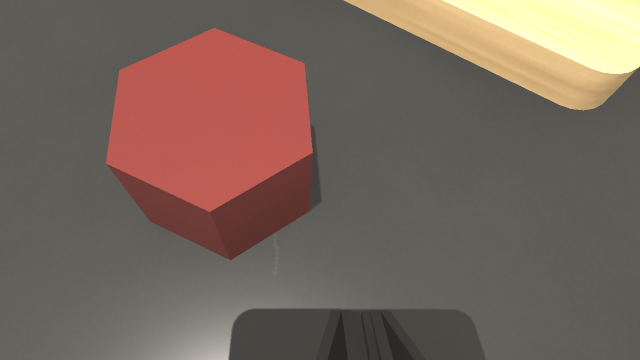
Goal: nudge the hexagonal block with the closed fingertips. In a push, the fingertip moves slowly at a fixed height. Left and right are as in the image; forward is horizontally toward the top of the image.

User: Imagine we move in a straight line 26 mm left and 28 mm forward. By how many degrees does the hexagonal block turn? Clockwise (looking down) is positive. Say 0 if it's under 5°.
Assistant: 22

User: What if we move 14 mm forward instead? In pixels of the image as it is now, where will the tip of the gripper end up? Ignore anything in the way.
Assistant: (355, 256)
